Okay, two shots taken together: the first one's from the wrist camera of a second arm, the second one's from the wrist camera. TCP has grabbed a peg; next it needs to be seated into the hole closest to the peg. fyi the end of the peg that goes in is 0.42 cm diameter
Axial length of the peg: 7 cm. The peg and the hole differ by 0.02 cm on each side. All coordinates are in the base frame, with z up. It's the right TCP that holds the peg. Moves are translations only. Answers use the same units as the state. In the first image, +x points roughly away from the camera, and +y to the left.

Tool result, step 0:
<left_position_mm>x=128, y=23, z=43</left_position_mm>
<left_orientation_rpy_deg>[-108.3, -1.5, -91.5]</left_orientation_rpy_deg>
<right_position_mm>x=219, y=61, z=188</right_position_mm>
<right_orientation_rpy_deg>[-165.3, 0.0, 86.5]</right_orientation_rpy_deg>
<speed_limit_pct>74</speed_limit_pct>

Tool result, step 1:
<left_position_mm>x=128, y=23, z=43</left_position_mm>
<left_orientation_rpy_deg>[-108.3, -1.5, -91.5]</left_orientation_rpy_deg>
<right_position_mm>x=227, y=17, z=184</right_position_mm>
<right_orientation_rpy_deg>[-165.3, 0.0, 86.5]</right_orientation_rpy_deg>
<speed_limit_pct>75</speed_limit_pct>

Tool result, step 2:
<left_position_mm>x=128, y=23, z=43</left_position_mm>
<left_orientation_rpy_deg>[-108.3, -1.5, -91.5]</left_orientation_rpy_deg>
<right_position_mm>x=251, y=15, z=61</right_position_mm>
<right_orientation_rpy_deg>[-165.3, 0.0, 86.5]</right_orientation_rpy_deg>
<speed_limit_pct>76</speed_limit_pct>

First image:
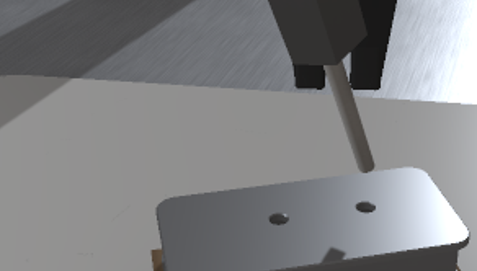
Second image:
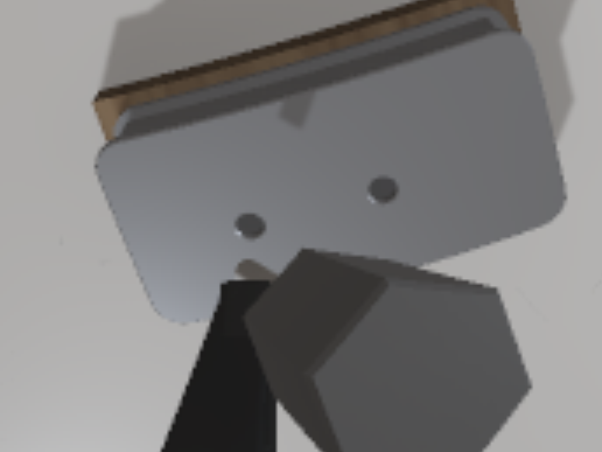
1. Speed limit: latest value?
76%

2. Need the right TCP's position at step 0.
x=219, y=61, z=188

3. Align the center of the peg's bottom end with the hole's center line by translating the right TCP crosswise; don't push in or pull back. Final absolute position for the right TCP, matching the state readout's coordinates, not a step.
x=248, y=15, z=61
